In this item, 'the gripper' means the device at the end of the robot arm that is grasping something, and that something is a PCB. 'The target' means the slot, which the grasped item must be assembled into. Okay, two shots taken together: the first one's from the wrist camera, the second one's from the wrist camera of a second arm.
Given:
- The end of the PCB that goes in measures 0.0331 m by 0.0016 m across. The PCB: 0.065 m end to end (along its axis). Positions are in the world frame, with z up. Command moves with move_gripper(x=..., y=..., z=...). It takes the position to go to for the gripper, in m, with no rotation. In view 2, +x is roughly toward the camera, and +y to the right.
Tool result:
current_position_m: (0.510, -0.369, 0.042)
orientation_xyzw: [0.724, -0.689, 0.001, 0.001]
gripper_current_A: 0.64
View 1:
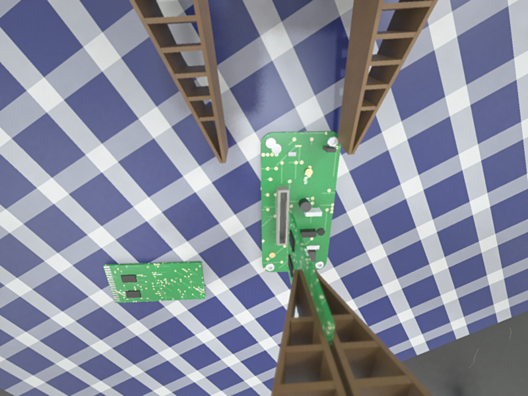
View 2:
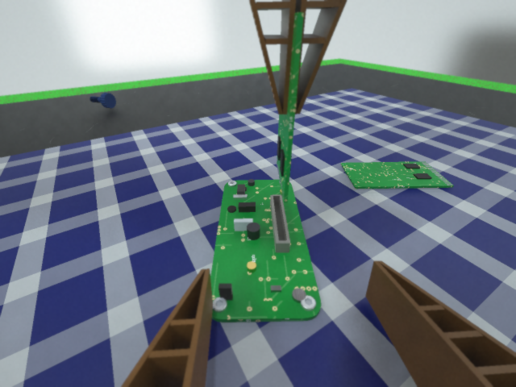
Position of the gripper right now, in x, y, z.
(0.510, -0.369, 0.042)
